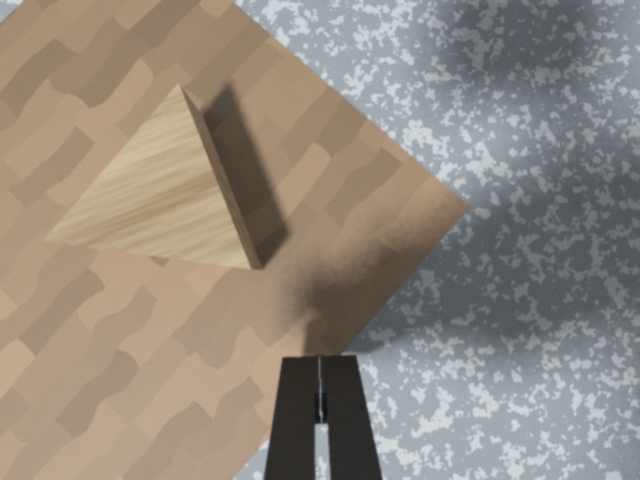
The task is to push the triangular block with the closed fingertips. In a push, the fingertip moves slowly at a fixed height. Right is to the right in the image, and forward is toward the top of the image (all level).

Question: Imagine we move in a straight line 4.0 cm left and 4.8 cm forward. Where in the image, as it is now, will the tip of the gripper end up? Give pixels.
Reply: (218, 244)

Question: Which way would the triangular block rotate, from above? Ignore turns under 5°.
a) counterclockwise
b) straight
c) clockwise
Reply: a
